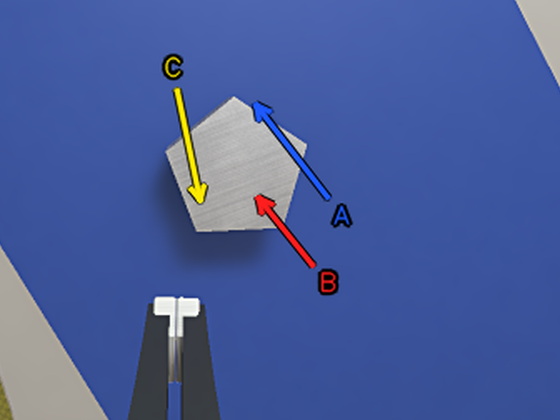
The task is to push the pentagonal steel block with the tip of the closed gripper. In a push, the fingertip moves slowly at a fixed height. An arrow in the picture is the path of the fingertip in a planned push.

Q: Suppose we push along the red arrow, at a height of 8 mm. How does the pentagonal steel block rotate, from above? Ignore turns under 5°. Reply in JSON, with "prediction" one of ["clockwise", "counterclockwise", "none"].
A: {"prediction": "none"}
